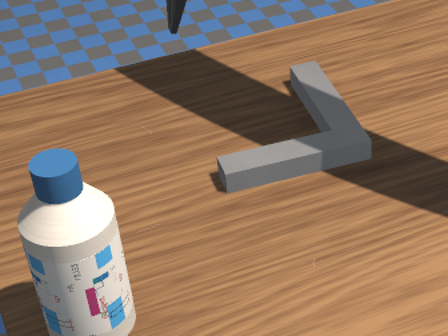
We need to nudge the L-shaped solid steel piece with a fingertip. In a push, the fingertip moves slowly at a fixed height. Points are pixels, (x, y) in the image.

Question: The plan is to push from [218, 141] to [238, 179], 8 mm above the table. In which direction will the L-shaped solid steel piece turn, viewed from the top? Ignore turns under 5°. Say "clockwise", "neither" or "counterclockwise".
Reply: counterclockwise
